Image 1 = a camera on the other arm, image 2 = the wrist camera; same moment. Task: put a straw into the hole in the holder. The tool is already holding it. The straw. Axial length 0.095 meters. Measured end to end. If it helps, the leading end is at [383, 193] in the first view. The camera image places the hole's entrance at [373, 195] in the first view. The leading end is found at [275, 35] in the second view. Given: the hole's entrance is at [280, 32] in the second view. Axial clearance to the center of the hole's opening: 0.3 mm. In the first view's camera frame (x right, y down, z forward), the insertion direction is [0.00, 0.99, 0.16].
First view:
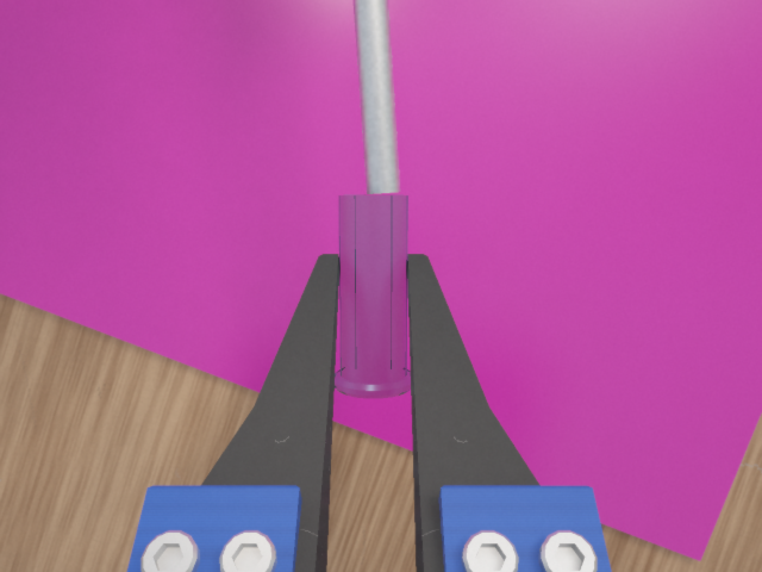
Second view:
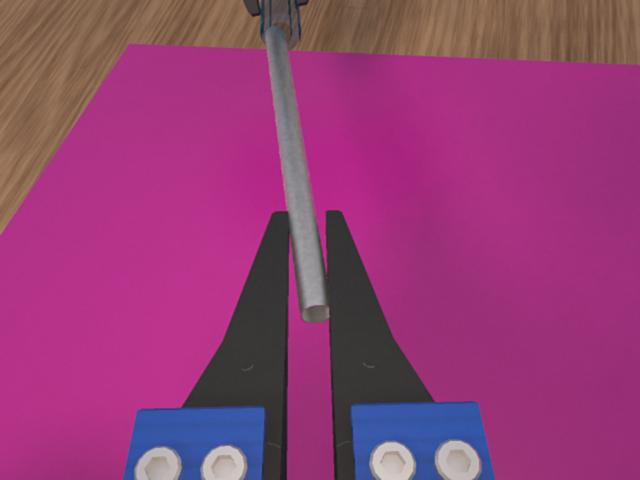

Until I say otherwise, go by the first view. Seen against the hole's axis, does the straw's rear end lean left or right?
Left
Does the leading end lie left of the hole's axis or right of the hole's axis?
Right
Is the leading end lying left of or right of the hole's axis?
Right
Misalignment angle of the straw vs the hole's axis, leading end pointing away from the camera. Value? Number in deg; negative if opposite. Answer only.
0
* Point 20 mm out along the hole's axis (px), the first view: [373, 71]
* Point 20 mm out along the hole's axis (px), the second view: [281, 71]
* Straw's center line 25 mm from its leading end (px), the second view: [282, 84]
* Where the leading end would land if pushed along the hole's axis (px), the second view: [275, 34]
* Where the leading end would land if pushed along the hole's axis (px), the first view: [383, 195]
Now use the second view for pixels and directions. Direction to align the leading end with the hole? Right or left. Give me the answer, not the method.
Right
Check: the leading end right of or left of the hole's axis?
Left
